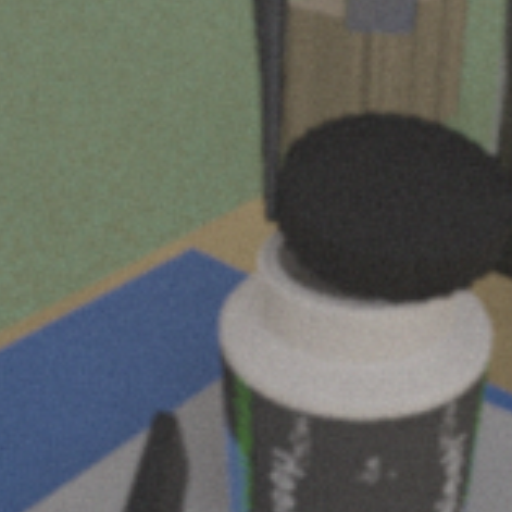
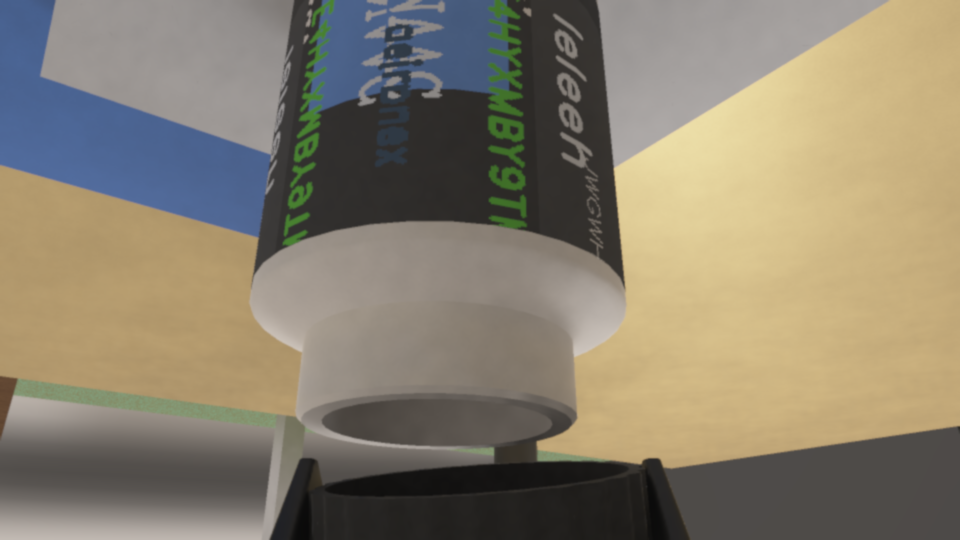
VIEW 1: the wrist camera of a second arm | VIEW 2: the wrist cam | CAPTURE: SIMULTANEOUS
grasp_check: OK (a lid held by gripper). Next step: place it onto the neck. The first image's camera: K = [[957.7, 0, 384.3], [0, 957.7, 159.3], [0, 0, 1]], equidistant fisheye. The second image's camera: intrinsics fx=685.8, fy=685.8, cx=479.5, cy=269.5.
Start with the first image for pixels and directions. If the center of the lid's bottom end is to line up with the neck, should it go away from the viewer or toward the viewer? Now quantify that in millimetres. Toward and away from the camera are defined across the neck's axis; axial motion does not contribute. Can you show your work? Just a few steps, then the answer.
The first image: leading end at x=390, y=221, neck at x=359, y=255
The second image: leading end at x=477, y=476, neck at x=437, y=426
Let g be the gap along the axis, d the offset away from the first image's camera, and s the offset to the right in the first image
s ≈ 7.6 mm
In the first image it looks 9.5 mm out along the axis: 0.86 g + 0.51 d - 0.01 s = 9.5
In the second image it looks 9.0 mm out along the axis: 0.98 g - 0.2 d = 9.0
Solving: g = 9.7 mm, d = 2.4 mm
Answer: toward, 2.4 mm

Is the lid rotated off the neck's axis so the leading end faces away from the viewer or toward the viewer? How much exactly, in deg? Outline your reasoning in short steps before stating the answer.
If it were straight, the lid would be seen about 62° from end-on
It's seen about 49° from end-on
Its back end leans 62 - 49 = 13° toward the viewer, so its leading end points away from the viewer
Answer: away, 13°

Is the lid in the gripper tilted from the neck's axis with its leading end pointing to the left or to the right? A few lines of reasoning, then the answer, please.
Leading end at x=390, y=221
10 mm back along its center line: x=395, y=192
If it were straight, that would be at x=392, y=187
The difference has a component of 3.0 px to the right
At about 3.87 px/mm, that's 3.0 / 3.87 = 0.8 mm
Its back end leans asin(0.8 / 10) = 5° that way, so its leading end points to the left
Answer: left
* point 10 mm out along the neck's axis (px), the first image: x=361, y=222
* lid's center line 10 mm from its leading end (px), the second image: x=481, y=532
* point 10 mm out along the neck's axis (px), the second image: x=436, y=479
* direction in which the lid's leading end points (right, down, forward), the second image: [-0.07, -0.98, 0.20]
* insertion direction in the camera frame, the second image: [0.00, -0.91, 0.41]
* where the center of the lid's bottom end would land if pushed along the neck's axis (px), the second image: x=477, y=424
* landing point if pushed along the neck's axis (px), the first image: x=388, y=252
